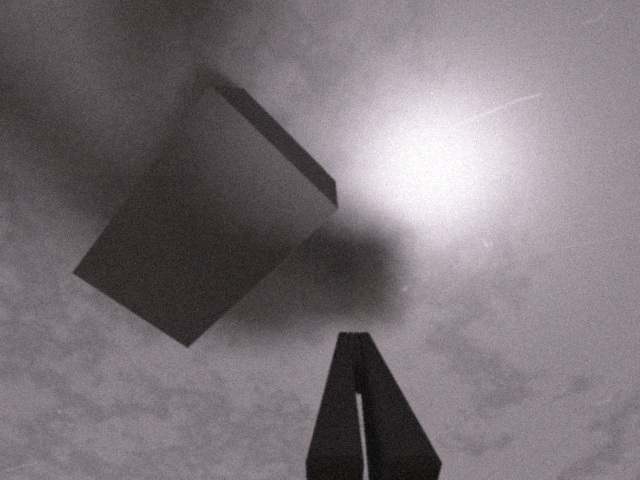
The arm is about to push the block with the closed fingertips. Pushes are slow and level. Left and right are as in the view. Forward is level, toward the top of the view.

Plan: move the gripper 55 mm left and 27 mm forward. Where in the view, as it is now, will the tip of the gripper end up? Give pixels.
(188, 280)

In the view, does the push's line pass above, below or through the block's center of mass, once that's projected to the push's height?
Below it

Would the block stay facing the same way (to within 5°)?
No
